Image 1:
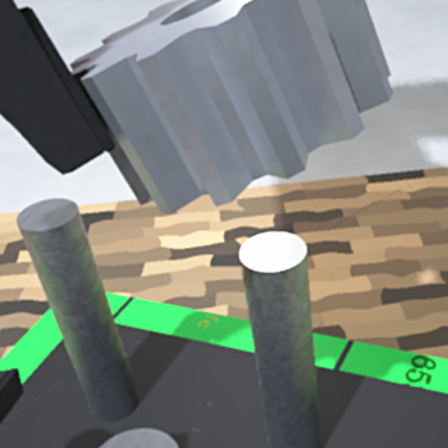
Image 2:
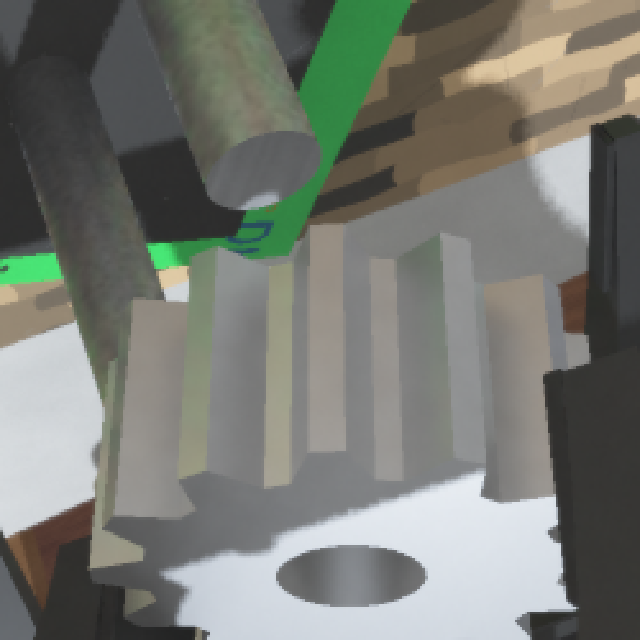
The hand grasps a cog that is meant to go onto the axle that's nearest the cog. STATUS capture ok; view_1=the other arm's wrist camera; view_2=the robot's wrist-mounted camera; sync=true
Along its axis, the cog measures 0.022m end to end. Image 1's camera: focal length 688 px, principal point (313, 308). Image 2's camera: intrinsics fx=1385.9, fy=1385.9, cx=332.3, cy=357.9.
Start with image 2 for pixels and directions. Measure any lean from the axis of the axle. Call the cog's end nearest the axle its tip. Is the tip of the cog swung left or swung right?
It's swung right.
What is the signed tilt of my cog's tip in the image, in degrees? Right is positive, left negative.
18.0°
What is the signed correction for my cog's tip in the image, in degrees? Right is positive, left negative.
-18.0°
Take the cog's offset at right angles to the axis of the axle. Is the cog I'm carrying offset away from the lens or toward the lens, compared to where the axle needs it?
It's offset away from the lens.
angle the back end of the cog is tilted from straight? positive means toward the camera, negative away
+9.0°
